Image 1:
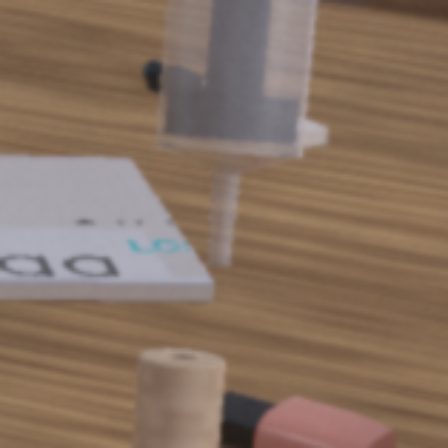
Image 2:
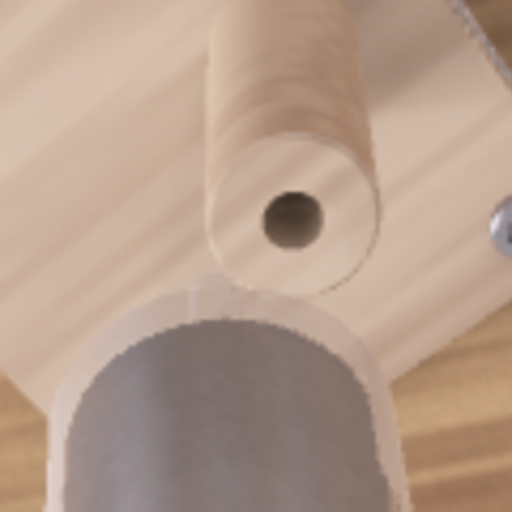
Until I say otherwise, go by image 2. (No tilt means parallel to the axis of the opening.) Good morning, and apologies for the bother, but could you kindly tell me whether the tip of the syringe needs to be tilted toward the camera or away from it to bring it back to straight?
Away

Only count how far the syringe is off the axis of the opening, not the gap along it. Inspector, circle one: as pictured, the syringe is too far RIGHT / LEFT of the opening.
Left

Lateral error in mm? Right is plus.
-5.3 mm

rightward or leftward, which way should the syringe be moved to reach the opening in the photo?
rightward

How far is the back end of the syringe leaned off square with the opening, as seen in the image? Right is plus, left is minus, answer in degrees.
2°

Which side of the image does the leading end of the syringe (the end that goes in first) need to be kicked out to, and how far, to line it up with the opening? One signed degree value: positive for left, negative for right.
-2°

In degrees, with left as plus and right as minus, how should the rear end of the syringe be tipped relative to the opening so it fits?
+2°

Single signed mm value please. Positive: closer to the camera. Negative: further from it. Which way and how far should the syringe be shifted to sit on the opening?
-1.6

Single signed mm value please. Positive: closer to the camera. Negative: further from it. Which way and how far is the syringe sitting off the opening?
1.6
